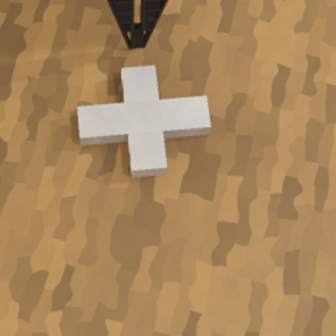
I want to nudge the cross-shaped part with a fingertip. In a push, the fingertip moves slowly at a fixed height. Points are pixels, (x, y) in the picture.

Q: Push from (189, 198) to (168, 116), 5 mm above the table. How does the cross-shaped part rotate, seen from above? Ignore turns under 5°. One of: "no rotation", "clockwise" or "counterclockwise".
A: counterclockwise
